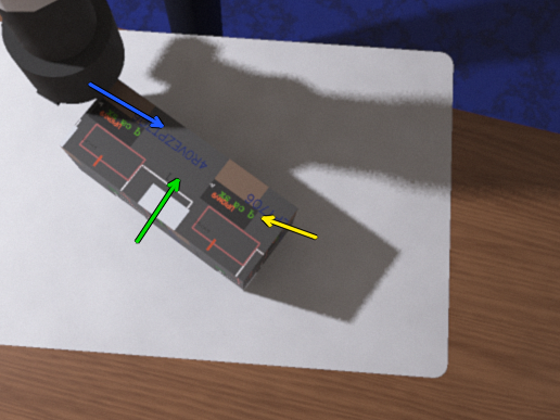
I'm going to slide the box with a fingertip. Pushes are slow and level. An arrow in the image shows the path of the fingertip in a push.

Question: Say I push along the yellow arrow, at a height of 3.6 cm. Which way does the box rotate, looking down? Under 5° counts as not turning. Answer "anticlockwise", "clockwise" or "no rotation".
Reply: no rotation
